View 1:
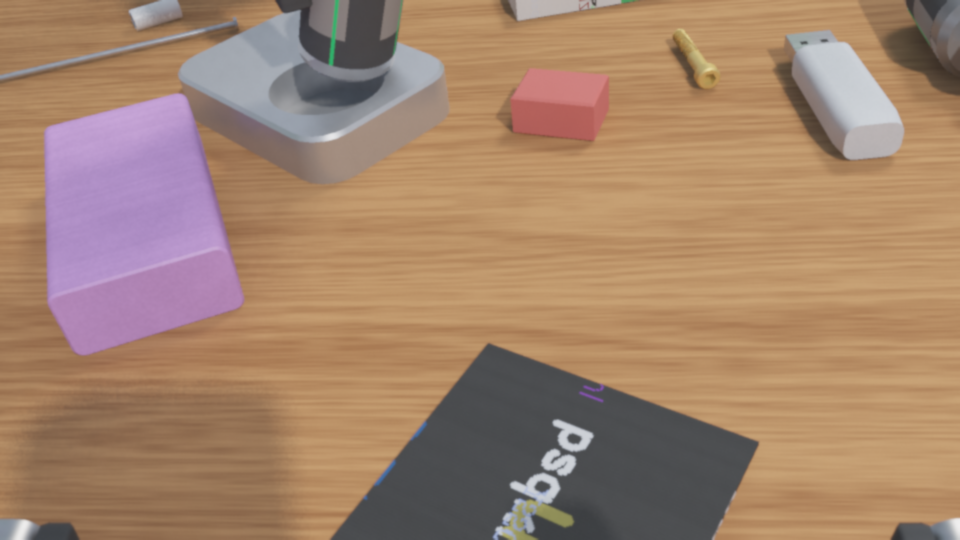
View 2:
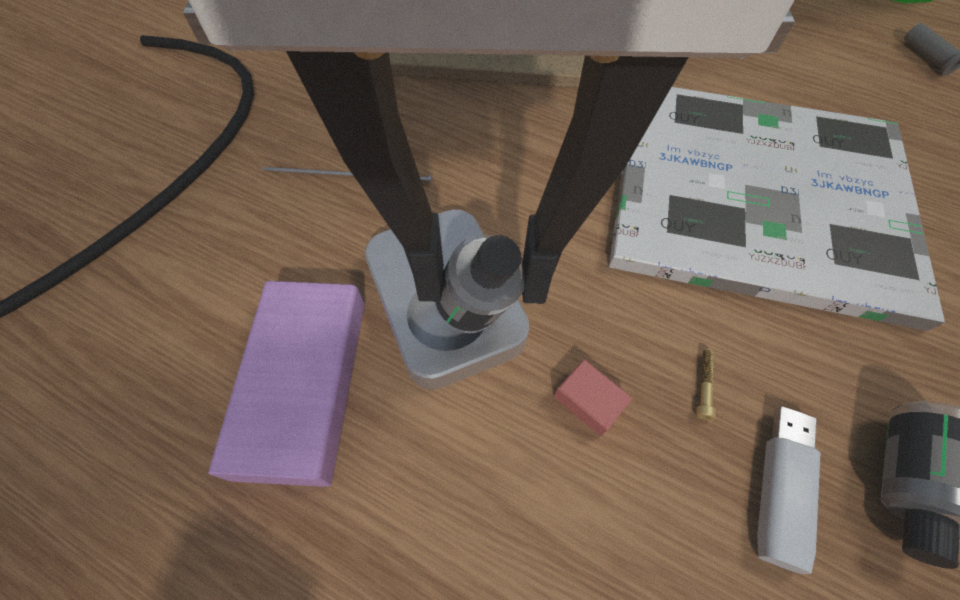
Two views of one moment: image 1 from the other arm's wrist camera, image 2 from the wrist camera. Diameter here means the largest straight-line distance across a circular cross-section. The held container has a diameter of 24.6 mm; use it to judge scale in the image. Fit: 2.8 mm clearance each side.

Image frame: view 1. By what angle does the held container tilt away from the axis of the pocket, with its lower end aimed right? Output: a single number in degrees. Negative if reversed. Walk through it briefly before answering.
Lower end at (346, 58)
10 mm back along its center line: (349, 24)
If it were straight, that would be at (338, 22)
The difference has a component of 10.3 px right
At about 3.99 px/mm, that's 10.3 / 3.99 = 2.6 mm
Its upper end leans asin(2.6 / 10) = 15° that way, so its lower end points left
Answer: -15

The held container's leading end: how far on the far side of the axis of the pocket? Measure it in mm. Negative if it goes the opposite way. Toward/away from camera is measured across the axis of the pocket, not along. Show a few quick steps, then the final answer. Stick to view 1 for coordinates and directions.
View 1: lower end at (346, 58), pocket at (326, 84)
View 2: lower end at (466, 301), pocket at (447, 313)
Let g be the gap along the axis, d the offset away from view 1's camera, and s the offset to the right in view 1
s ≈ 6.3 mm
In view 1 it looks 5.5 mm out along the axis: 0.88 g + 0.47 d - 0.01 s = 5.5
In view 2 it looks 3.4 mm out along the axis: 0.45 g + 0.85 d - 0.28 s = 3.4
Solving: g = 4.3 mm, d = 3.8 mm
Answer: 3.8

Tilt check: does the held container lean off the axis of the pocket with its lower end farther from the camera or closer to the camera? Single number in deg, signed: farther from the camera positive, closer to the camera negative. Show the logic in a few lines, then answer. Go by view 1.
Lower end at (346, 58)
10 mm back along its center line: (349, 24)
If it were straight, that would be at (338, 22)
The difference has a component of 2.7 px closer to the camera
At about 1.73 px/mm, that's 2.7 / 1.73 = 1.6 mm
Its upper end leans asin(1.6 / 10) = 9° that way, so its lower end points farther from the camera
Answer: 9
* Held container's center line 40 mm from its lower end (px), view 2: (494, 263)
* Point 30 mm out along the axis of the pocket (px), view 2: (442, 270)
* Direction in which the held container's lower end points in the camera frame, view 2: [-0.23, 0.28, 0.93]
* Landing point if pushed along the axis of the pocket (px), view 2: (466, 306)
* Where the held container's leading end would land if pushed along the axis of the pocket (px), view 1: (349, 72)

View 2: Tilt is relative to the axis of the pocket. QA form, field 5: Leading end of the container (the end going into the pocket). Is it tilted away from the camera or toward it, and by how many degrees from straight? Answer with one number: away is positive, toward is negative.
13°
